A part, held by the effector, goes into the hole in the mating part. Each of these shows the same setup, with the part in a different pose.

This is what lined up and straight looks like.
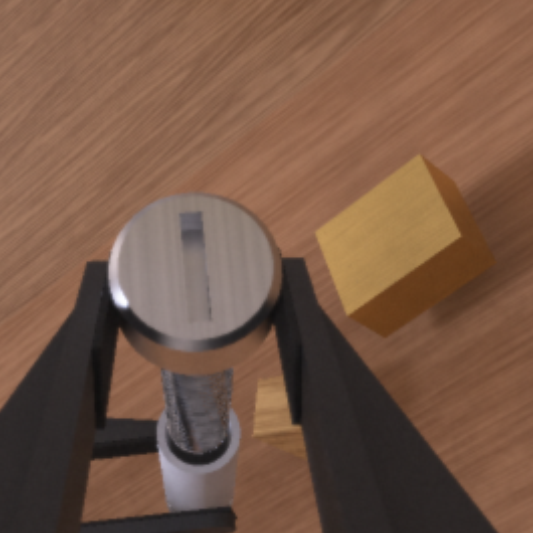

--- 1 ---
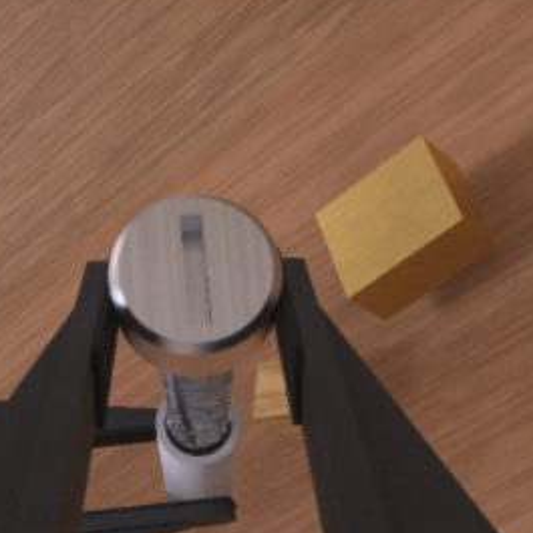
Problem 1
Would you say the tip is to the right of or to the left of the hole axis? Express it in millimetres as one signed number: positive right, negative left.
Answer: 0.0
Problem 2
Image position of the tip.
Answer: (198, 418)
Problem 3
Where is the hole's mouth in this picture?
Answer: (198, 422)
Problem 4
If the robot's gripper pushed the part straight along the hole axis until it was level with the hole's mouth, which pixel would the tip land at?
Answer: (198, 421)

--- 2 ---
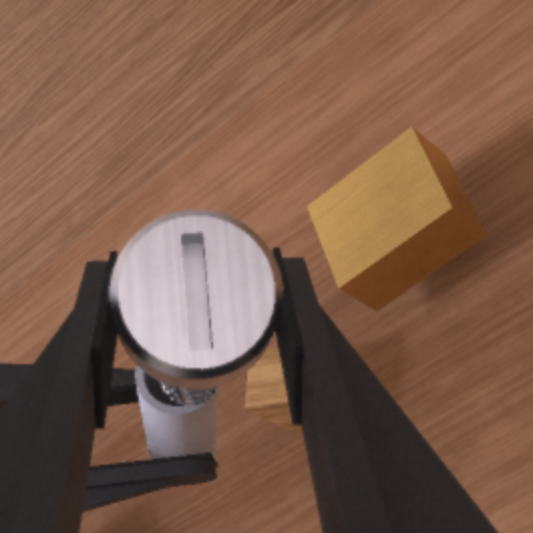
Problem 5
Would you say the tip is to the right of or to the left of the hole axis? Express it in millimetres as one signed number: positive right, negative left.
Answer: 2.1
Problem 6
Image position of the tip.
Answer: (190, 376)
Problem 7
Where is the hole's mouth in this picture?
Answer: (176, 373)
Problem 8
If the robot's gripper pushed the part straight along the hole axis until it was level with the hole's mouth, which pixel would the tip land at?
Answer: (190, 377)
